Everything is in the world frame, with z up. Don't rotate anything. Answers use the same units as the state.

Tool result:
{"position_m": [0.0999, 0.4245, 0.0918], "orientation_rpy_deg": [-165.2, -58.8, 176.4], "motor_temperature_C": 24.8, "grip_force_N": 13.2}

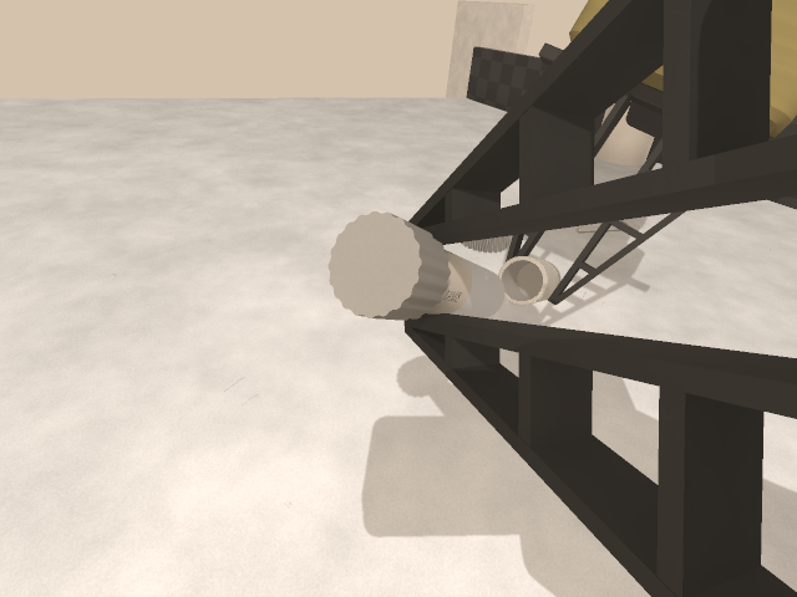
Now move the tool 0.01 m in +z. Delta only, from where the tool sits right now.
[0.0000, 0.0000, 0.0100]
